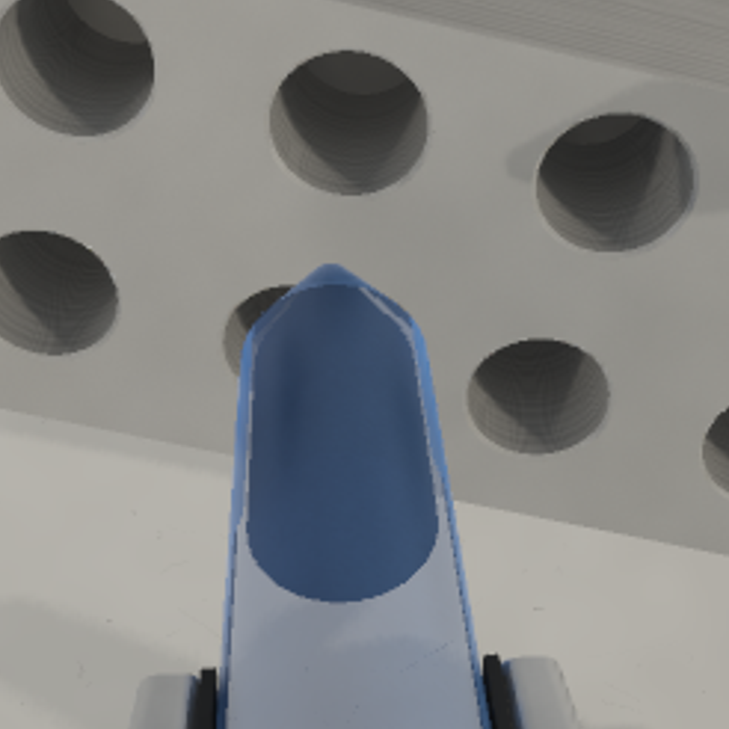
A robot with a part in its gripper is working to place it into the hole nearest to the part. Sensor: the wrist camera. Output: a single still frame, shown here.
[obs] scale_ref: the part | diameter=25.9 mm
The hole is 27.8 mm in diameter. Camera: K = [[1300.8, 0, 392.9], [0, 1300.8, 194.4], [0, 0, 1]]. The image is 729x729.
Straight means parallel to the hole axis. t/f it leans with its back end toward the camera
true
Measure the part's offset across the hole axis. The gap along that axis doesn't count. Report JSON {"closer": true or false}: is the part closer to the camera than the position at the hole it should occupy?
{"closer": false}
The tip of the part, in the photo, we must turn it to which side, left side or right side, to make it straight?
right
